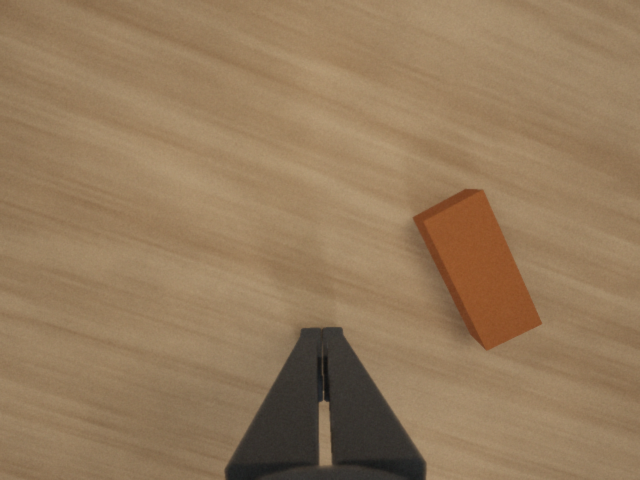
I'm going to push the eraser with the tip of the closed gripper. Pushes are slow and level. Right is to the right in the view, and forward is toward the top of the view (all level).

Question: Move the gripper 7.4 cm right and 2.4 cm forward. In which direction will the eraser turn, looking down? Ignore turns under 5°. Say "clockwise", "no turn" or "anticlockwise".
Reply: anticlockwise

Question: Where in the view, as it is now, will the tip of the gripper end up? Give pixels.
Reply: [514, 290]
